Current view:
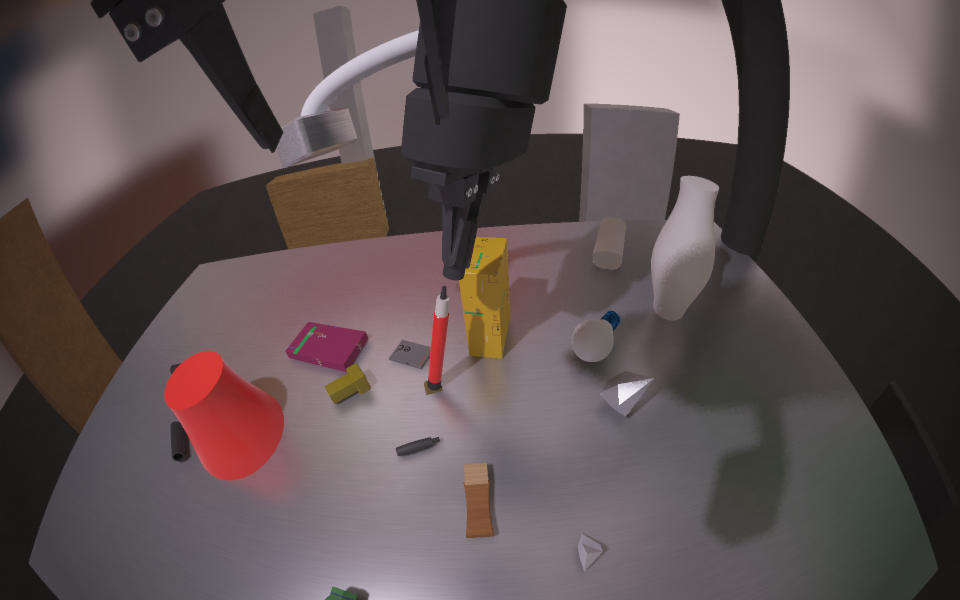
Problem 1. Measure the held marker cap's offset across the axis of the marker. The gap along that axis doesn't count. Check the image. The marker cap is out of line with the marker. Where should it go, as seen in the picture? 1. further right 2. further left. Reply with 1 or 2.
2
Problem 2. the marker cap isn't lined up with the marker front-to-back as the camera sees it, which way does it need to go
back, away from the camera
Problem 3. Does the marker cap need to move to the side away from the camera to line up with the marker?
Yes
